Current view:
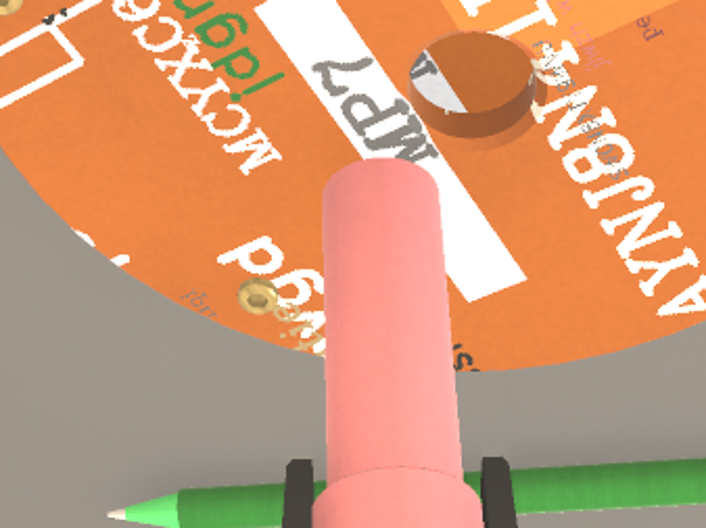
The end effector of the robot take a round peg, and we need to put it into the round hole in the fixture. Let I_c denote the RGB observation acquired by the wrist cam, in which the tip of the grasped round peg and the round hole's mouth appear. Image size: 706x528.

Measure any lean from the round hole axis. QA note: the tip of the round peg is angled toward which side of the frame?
Left
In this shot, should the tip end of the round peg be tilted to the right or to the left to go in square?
It should be tilted to the right.
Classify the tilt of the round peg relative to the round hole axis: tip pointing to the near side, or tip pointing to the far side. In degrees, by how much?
Near side, 9°
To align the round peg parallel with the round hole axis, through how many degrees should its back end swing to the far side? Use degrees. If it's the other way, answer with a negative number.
-9
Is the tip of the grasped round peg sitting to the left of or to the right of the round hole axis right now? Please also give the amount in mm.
Left, 9.7 mm
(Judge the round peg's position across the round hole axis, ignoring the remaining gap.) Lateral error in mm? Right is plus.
-9.7 mm
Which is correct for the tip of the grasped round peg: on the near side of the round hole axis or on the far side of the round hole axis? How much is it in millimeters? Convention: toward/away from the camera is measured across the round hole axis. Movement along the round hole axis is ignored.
Far side, 7.7 mm
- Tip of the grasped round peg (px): (380, 197)
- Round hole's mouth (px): (472, 92)
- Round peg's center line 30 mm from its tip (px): (392, 436)
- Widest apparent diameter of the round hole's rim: 130 px
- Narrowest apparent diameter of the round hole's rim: 106 px
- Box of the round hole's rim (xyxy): [407, 37, 537, 143]
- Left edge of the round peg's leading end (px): (322, 199)
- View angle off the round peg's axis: 48°
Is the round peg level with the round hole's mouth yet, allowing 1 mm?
No
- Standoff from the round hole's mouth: 8.2 mm
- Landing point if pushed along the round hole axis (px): (382, 150)
